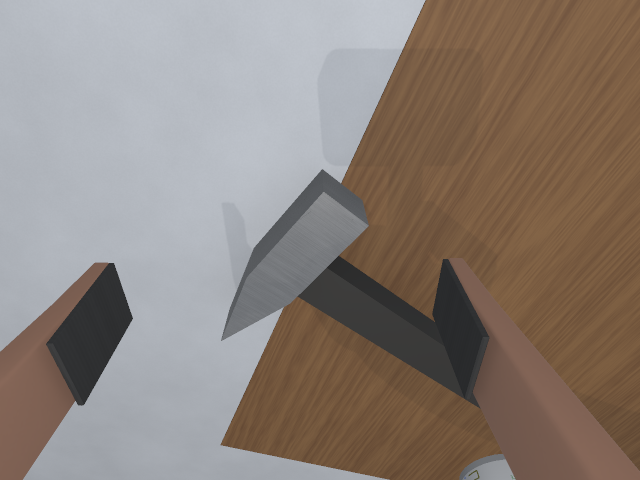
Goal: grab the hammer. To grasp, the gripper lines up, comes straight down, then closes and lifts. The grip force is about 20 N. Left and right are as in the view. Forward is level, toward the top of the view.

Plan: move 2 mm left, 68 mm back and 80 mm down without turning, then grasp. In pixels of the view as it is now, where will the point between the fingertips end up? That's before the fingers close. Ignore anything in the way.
[294, 294]

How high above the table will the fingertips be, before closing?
14 mm

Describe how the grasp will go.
A finger hits the hammer on the way in.

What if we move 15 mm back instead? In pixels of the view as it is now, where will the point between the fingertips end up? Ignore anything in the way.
[284, 327]

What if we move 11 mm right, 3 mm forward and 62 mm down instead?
[316, 190]
